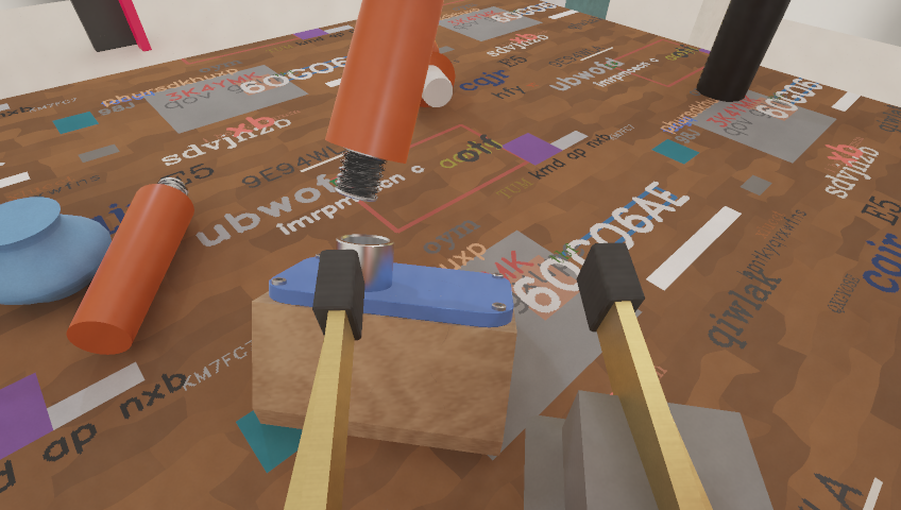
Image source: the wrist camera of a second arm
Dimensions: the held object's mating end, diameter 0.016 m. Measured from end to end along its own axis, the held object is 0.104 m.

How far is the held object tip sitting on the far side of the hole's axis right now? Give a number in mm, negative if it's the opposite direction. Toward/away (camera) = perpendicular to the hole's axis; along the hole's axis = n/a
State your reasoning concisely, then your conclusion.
Tip at [355, 195], hole at [365, 239]
Gap along the axis ≈ 15.9 mm
Pushed straight in, it lands at [353, 239]
Its miss has a component of 1.2 px towards the camera
Scale that way ≈ 0.56 px/mm
Offset = 1.2 / 0.56 = 2.1 mm
Final answer: -2.1
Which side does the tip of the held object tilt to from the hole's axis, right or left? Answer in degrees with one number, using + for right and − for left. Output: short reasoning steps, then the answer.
Tip at [355, 195]
50 mm back along its center line: [392, 49]
If it were straight, that would be at [362, 43]
The difference has a component of 30.2 px right
At about 3.11 px/mm, that's 30.2 / 3.11 = 9.7 mm
Its back end leans asin(9.7 / 50) = 11° that way, so its tip points left
Final answer: -11
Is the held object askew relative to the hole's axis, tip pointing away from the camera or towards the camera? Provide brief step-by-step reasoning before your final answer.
If it were straight, the held object would be seen about 84° from end-on
It's seen about 81° from end-on
Its back end leans 84 - 81 = 3° towards the camera, so its tip points away from the camera
Final answer: Away
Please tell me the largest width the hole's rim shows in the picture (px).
46 px
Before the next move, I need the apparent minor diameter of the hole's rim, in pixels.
9 px
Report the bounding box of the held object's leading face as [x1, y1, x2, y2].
[334, 189, 375, 202]
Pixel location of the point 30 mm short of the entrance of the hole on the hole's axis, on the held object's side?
[369, 155]
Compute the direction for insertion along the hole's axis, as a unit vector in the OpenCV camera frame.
[-0.09, 0.97, 0.22]
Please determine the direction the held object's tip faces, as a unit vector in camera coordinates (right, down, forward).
[-0.29, 0.93, 0.22]
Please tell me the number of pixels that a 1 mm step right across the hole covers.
2.8
